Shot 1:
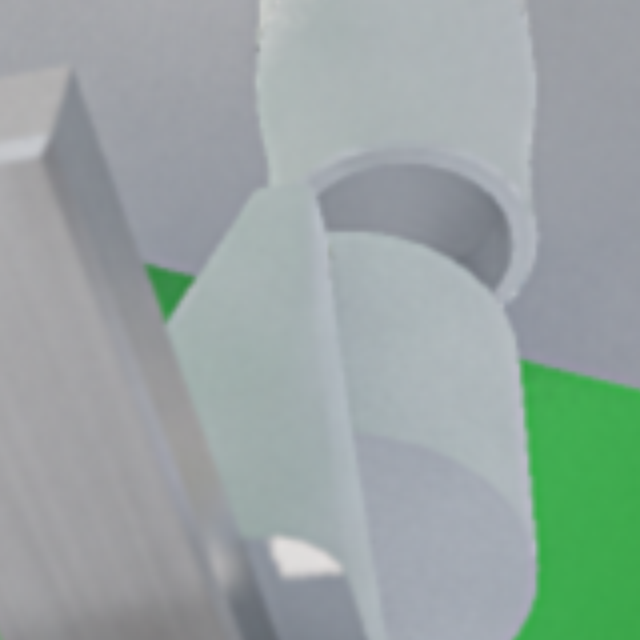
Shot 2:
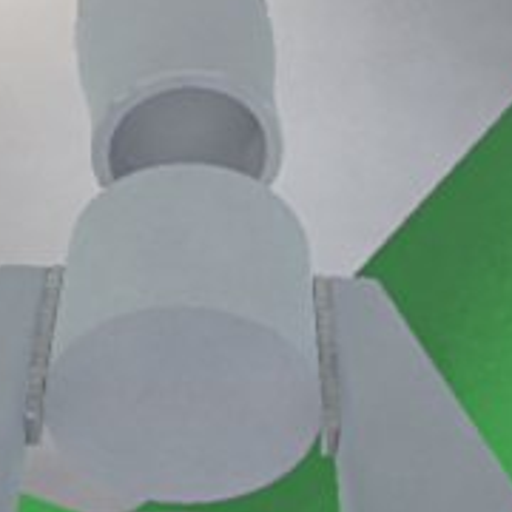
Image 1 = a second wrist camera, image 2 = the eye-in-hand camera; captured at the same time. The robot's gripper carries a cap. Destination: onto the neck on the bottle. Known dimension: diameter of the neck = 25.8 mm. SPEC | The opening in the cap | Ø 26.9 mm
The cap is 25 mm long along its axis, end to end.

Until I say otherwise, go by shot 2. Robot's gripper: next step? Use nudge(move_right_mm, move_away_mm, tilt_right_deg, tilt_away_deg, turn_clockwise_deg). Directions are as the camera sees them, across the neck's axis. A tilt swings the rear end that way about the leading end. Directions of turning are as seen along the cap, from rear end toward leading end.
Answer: nudge(1.5, -5.1, 5, 0, 0)
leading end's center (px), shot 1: (348, 368)
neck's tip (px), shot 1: (403, 250)
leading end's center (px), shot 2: (188, 261)
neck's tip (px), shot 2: (188, 155)
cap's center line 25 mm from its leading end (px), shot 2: (183, 408)
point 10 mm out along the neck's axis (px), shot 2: (193, 199)
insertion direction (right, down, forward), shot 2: [-0.09, -0.58, 0.81]
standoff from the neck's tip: 15.7 mm
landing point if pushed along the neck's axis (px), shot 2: (181, 187)
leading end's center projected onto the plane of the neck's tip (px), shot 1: (347, 253)
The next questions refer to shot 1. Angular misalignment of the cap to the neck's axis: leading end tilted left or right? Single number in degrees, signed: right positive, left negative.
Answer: 1
